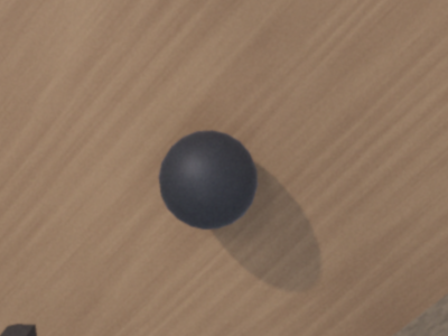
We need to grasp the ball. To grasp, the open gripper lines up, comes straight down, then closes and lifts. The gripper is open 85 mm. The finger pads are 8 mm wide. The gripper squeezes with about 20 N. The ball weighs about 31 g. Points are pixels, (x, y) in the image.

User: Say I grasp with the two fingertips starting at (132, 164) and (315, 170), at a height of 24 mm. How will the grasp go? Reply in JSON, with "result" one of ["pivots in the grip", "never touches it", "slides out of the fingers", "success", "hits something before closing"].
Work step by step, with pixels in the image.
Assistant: Way in: clear.
The fingers overlap it by 22 mm from their tips.
Width at the pads: 45 mm
Once gripped, the pads press on it about 15° from head-on.
Weight: about 31 g
Center of mass: (208, 179), 7 mm horizontally from the middle of where it's gripped
The pads can hold that.
Answer: {"result": "success"}
